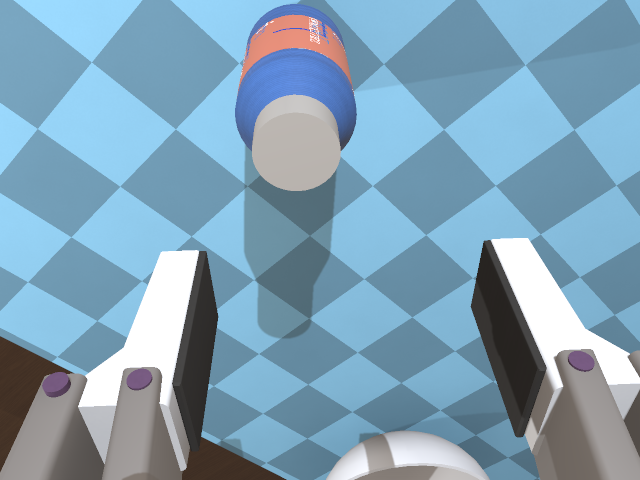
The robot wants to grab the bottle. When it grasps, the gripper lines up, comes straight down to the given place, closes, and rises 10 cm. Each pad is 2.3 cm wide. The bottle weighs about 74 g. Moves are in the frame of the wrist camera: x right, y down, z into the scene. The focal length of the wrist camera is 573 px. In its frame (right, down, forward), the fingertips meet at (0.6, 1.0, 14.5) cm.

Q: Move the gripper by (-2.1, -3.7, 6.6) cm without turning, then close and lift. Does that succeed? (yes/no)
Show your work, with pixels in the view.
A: Open fingertips: (189, 170) and (371, 164)
Their height above the table: 6.2 cm
Way in: clear.
The fingers overlap it by 2.4 cm from their tips.
They meet a corner or a slope.
That's too steep for friction to hold.
Answer: no
